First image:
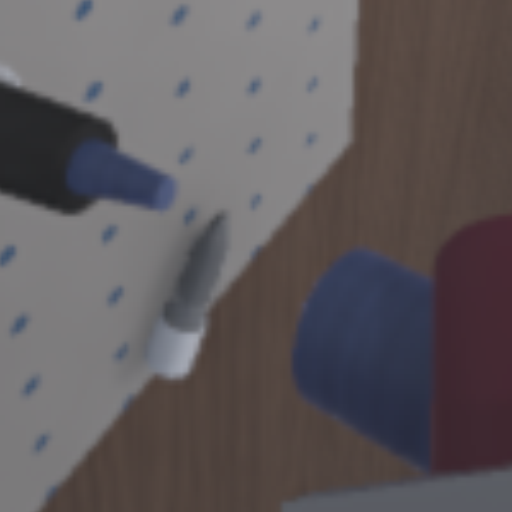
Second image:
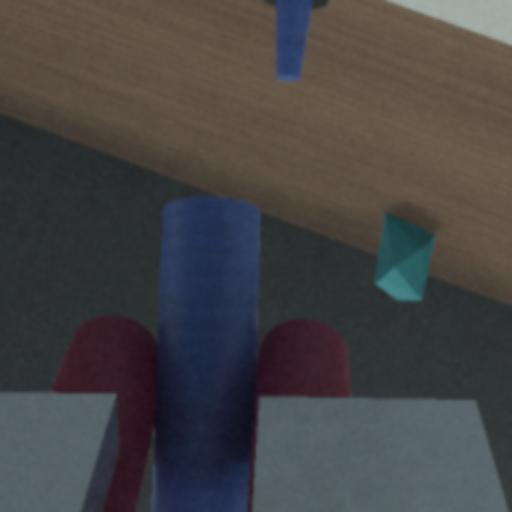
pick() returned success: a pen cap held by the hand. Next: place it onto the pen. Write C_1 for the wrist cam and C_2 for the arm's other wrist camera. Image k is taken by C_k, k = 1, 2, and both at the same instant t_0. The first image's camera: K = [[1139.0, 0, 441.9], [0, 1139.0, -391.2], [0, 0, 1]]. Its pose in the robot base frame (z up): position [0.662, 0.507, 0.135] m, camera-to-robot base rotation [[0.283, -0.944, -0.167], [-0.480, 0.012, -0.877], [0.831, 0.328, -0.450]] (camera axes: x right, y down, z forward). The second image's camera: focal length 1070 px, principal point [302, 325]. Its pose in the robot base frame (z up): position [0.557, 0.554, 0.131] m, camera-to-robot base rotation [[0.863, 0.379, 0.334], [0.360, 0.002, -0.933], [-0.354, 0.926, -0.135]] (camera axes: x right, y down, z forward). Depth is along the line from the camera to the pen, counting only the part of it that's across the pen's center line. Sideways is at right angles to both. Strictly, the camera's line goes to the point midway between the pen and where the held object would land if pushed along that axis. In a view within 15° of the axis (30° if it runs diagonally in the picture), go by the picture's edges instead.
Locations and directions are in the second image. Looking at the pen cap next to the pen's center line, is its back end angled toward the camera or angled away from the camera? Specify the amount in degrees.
Toward, 8°
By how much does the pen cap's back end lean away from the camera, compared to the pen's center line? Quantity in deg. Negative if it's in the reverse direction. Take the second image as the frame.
-8
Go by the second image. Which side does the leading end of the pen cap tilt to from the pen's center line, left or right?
Left
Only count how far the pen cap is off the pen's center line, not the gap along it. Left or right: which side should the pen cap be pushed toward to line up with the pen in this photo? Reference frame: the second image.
right
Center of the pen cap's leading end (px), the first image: [339, 323]
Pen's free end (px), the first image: [166, 194]
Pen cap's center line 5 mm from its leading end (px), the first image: [384, 347]
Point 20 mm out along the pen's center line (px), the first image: [354, 260]
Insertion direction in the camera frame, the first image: [-0.88, -0.03, 0.47]
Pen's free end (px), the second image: [288, 78]
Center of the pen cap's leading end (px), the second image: [211, 209]
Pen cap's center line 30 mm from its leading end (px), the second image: [204, 454]
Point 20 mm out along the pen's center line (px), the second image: [275, 238]
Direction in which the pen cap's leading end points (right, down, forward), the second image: [0.02, -0.99, 0.16]
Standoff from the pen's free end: 17.1 mm
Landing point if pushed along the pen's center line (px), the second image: [222, 72]
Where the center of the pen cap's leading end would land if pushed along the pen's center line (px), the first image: [184, 263]
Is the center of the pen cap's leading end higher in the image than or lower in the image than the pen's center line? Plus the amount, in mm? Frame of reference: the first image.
Lower, 4.6 mm
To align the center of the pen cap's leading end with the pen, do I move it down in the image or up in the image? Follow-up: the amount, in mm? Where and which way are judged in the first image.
Up, 4.6 mm
